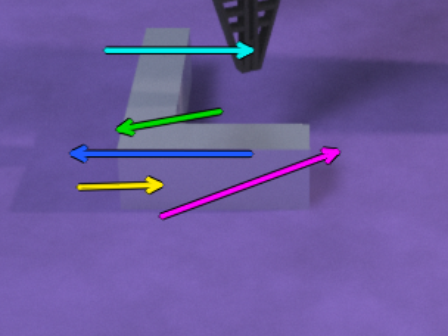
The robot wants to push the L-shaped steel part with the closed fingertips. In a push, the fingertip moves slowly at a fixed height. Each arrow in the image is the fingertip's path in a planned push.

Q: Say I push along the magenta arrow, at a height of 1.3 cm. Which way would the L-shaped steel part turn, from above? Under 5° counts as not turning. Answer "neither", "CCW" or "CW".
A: CCW
